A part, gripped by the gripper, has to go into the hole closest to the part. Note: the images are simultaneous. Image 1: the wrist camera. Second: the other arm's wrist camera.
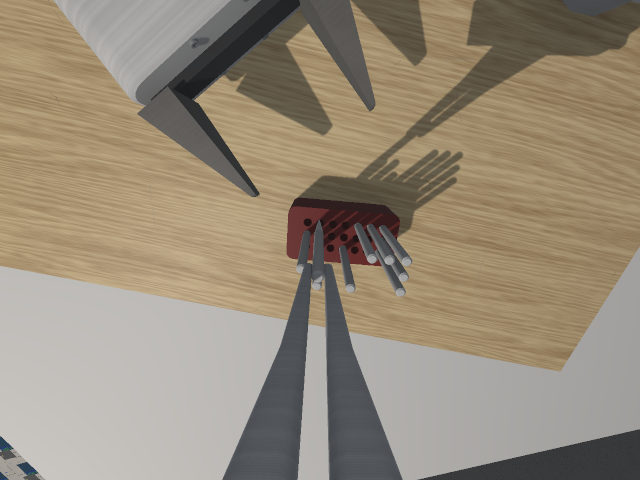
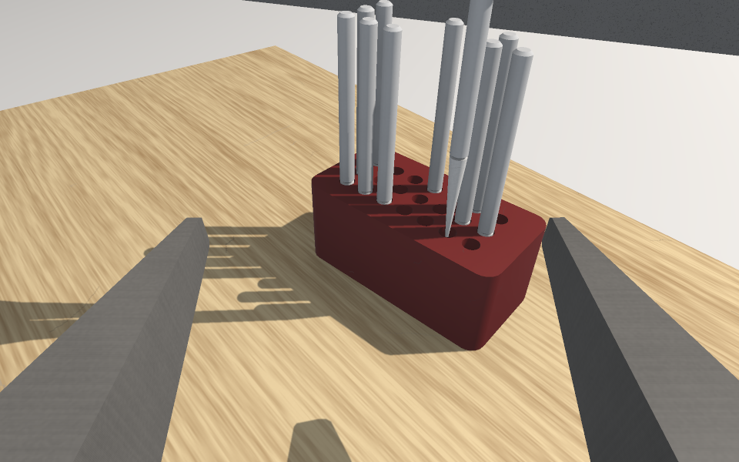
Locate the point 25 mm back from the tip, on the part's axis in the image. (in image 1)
(318, 229)
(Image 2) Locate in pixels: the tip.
(446, 236)
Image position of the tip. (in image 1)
(319, 220)
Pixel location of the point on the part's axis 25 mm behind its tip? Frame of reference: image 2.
(455, 177)
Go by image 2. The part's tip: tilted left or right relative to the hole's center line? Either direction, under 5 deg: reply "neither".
neither
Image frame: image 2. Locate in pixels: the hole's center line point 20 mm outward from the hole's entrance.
(454, 186)
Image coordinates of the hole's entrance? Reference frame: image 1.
(320, 223)
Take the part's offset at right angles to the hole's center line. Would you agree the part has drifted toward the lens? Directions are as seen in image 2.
Yes
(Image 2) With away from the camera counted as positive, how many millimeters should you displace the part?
2.6 mm
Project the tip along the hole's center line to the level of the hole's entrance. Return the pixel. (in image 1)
(319, 220)
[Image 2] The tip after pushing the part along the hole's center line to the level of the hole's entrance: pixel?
(446, 236)
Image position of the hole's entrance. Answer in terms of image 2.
(447, 232)
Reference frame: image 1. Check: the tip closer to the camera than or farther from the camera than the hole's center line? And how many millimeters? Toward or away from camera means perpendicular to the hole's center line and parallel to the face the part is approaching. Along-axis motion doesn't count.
2.4 mm closer
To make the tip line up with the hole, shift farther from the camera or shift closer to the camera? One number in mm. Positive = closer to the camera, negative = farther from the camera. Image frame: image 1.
-2.4
